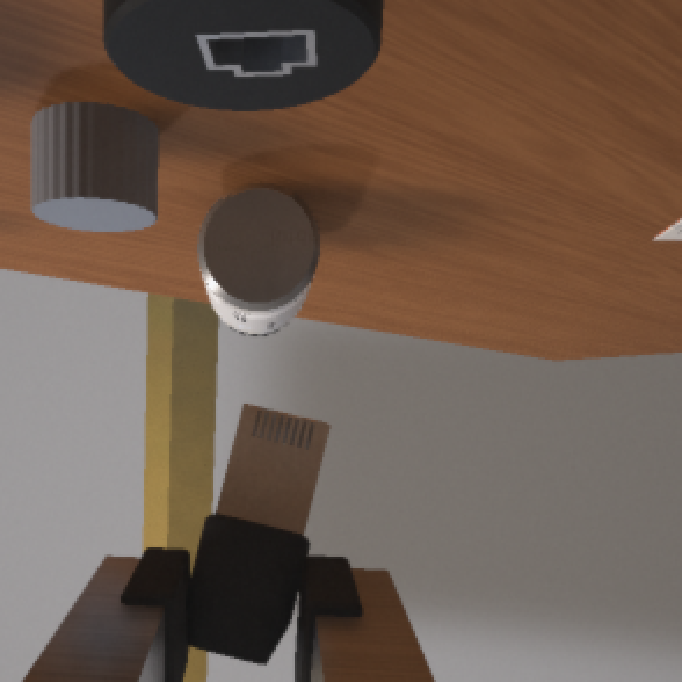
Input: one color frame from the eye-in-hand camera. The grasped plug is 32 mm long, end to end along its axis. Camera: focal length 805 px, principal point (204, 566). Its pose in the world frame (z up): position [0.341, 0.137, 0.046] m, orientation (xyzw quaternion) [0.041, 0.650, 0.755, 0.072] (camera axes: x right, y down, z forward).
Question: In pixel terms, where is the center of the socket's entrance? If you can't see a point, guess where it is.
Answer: (258, 50)
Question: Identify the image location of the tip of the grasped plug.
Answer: (286, 418)
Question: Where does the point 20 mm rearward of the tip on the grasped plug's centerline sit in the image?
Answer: (249, 565)
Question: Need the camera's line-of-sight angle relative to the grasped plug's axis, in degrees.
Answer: 76°
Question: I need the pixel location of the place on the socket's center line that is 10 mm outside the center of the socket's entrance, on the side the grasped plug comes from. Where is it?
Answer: (255, 137)
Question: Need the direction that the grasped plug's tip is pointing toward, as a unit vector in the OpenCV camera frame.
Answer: [0.25, -0.97, 0.04]
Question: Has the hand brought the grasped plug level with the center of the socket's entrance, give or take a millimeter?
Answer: No
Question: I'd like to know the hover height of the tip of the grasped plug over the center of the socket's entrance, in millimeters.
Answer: 44.5 mm
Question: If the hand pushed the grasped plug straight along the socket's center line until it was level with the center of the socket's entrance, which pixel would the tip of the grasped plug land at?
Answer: (302, 55)
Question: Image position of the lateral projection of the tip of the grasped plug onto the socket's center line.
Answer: (244, 417)
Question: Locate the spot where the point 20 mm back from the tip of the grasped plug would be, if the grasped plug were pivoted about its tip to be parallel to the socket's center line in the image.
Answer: (279, 567)
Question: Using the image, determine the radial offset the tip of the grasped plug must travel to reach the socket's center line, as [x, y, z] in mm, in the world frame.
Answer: [5.4, -1.7, 0.0]
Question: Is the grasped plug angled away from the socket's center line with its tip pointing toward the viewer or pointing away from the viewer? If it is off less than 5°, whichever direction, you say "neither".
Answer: Away
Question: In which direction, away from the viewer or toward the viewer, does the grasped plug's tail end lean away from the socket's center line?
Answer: Toward
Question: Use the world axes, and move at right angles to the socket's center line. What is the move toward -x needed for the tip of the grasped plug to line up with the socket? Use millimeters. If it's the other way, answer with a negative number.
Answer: -5.4
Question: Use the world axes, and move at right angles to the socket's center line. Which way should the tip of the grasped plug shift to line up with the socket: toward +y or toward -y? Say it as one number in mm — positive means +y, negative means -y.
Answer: -1.7
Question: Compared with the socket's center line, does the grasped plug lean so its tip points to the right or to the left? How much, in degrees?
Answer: Right, 12°
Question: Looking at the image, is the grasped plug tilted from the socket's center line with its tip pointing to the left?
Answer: No
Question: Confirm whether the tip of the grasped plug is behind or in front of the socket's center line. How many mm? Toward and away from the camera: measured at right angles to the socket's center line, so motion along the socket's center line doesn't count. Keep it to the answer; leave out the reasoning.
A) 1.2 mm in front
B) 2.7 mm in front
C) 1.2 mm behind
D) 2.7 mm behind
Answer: C
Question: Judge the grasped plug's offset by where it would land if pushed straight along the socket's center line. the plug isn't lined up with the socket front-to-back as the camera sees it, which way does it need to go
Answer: forward, toward the camera
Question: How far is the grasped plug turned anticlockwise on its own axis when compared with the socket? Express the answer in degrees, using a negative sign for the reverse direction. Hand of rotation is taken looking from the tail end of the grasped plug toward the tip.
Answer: -5
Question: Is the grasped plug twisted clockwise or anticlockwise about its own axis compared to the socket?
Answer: Clockwise
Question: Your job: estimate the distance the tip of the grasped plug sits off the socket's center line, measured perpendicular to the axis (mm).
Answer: 5.6 mm
